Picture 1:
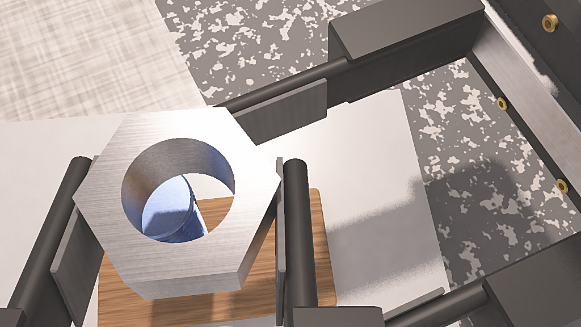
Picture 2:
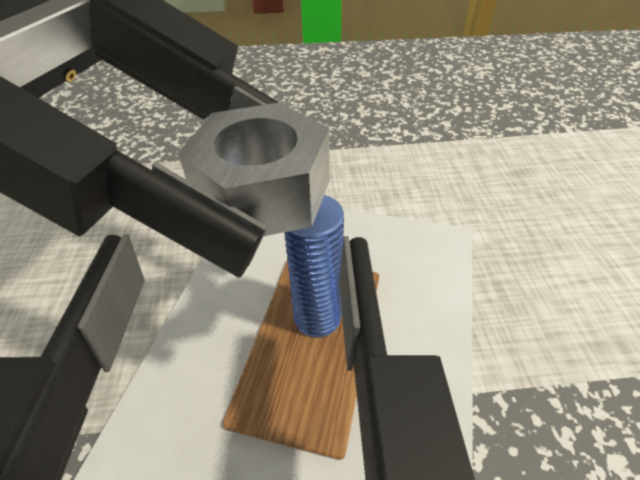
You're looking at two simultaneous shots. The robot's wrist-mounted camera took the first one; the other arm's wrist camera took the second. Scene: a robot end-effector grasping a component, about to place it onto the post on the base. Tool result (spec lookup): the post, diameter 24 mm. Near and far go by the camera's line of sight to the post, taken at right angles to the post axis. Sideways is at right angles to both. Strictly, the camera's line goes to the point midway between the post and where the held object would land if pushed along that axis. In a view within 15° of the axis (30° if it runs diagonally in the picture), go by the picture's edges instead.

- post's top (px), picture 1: [152, 200]
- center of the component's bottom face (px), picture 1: [190, 217]
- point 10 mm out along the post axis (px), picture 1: [144, 187]
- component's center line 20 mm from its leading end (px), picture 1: [178, 188]
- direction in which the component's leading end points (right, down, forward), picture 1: [-0.05, 0.41, 0.91]
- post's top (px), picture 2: [312, 212]
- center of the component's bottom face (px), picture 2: [264, 194]
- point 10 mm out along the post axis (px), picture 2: [312, 191]
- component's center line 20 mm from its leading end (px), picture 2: [256, 141]
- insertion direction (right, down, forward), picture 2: [0.02, 0.68, 0.73]
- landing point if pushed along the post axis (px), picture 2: [270, 230]
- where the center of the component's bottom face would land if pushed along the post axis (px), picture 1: [198, 236]
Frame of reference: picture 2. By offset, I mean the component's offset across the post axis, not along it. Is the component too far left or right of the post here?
left
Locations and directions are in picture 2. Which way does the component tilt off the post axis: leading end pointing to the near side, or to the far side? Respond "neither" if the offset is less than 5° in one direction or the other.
neither
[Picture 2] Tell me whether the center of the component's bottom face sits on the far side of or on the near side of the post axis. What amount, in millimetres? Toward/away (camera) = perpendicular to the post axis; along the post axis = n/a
near side, 7.5 mm
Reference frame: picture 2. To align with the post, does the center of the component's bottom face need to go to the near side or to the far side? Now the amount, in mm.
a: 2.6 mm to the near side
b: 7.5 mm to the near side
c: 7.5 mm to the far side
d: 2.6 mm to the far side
c
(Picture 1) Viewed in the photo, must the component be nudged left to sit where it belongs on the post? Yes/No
Yes
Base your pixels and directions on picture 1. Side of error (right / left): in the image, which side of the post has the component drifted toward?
Right
